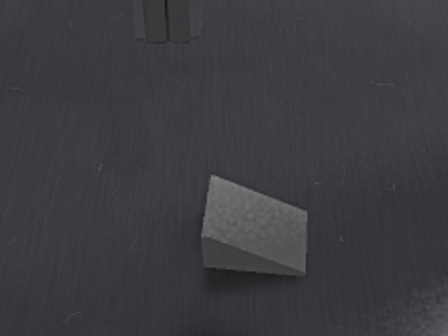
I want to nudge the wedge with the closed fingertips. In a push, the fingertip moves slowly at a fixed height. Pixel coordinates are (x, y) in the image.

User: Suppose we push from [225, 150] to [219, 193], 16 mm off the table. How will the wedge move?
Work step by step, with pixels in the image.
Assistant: In the image, it goes mostly down.
The center of mass is at [244, 228]. Projected to the push's height, it's at [244, 218].
The push's line passes left of the center of mass.
Pushing down, left of the center of mass, turns it counterclockwise.
Answer: It slides, and turns counterclockwise by about 20° (seen from above).
